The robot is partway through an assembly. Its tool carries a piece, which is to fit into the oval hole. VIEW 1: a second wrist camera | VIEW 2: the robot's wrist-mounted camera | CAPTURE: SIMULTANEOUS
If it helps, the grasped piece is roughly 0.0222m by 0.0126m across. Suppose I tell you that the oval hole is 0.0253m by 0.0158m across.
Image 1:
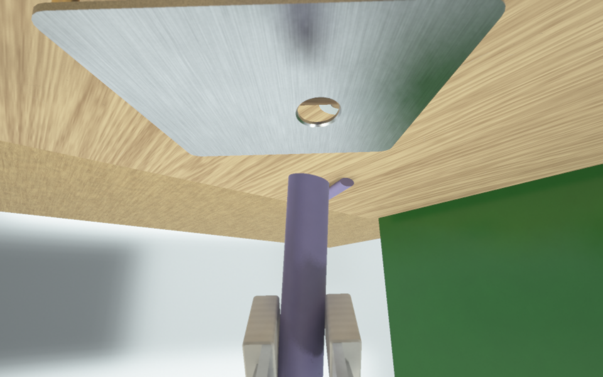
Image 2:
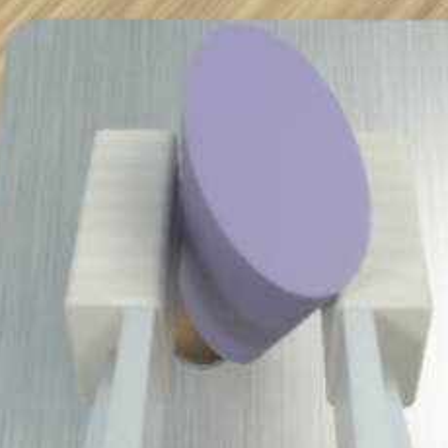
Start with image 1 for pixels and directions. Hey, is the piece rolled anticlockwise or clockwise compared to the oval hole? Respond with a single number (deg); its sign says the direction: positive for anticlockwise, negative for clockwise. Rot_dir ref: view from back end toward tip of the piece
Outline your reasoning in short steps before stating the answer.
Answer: Across its tip, its midline runs from (293, 181) to (326, 180)
Matched to the oval hole, that would run from (291, 180) to (327, 181)
So it's rolled about 22° anticlockwise
Answer: 22
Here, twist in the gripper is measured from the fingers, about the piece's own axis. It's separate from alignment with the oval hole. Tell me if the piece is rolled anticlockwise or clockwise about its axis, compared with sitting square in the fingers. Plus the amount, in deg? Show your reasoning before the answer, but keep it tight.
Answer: Across its tip, its midline runs from (293, 181) to (326, 180)
Square in the fingers, that would run from (291, 180) to (327, 181)
So it's rolled about 22° anticlockwise
Answer: Anticlockwise, 22 deg
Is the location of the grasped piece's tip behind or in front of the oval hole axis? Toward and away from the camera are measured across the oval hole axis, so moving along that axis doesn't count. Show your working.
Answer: Tip at (309, 181), oval hole at (318, 113)
Gap along the axis ≈ 26.8 mm
Pushed straight in, it lands at (307, 109)
Its miss has a component of 4.7 px toward the viewer
Scale that way ≈ 1.14 px/mm
Offset = 4.7 / 1.14 = 4.1 mm
Answer: In front
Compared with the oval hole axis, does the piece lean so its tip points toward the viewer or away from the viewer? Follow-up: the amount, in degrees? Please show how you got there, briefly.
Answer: If it were straight, the piece would be seen about 78° from end-on
It's seen about 77° from end-on
Its back end leans 78 - 77 = 1° toward the viewer, so its tip points away from the viewer
Answer: Away, 1 deg
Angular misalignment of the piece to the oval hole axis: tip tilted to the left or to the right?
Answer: Right
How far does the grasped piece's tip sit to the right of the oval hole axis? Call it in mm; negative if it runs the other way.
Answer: -4.0
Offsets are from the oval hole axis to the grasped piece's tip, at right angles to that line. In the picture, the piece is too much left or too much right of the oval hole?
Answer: Too much left
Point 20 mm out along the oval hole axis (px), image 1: (320, 164)
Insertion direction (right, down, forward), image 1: [-0.03, -0.98, 0.19]
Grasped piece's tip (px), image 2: (224, 287)
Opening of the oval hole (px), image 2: (204, 287)
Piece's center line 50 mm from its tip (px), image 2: (249, 222)
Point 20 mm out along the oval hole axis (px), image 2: (198, 267)
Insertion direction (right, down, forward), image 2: [0.01, 0.43, 0.90]
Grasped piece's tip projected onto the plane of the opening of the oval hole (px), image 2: (227, 311)
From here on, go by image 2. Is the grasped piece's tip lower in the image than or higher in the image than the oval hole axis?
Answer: Lower
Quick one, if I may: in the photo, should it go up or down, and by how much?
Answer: Up, 4.0 mm
